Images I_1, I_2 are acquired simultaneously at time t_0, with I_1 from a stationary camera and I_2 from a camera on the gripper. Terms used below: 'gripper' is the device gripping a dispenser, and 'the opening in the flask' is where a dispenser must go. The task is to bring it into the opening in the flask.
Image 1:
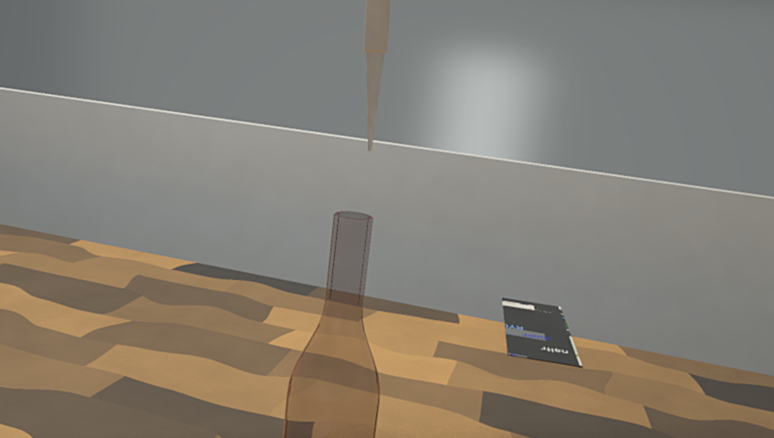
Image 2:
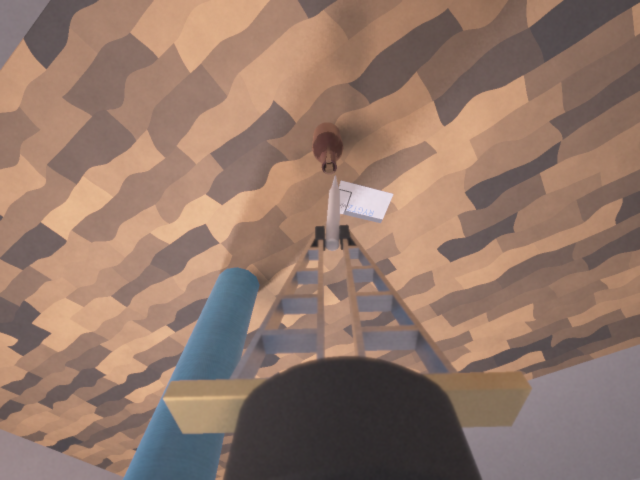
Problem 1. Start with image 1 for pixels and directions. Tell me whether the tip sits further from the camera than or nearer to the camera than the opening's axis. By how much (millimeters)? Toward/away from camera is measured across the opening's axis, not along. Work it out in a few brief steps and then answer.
Image 1: tip at (369, 150), opening at (353, 215)
Image 2: tip at (335, 176), opening at (329, 167)
Let g be the gap along the axis, d the offset away from image 1's camera, and s the offset to the right in image 1
s ≈ 3.3 mm
In image 1 it looks 24.6 mm out along the axis: 0.98 g + 0.21 d = 24.6
In image 2 it looks 8.2 mm out along the axis: 0.3 g - 0.68 d - 0.67 s = 8.2
Solving: g = 25.9 mm, d = -3.9 mm
Final answer: nearer, 3.9 mm
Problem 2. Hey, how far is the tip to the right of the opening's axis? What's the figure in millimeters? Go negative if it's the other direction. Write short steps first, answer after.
Tip at (369, 150), opening at (353, 215)
Gap along the axis ≈ 25.9 mm
Pushed straight in, it lands at (362, 218)
Its miss has a component of 8.6 px to the right
Scale that way ≈ 2.61 px/mm
Offset = 8.6 / 2.61 = 3.3 mm
Final answer: +3.3
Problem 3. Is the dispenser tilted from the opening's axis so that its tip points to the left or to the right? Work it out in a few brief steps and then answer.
Tip at (369, 150)
50 mm back along its center line: (377, 11)
If it were straight, that would be at (385, 11)
The difference has a component of 7.9 px to the left
At about 2.8 px/mm, that's 7.9 / 2.8 = 2.8 mm
Its tail end leans asin(2.8 / 50) = 3° that way, so its tip points to the right
Final answer: right
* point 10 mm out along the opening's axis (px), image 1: (356, 190)
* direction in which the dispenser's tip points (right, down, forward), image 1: [-0.06, 0.98, 0.18]
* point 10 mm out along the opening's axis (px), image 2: (329, 170)
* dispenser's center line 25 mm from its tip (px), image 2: (334, 186)
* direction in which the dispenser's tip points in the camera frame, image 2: [0.06, -0.55, 0.83]
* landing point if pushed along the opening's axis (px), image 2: (334, 167)
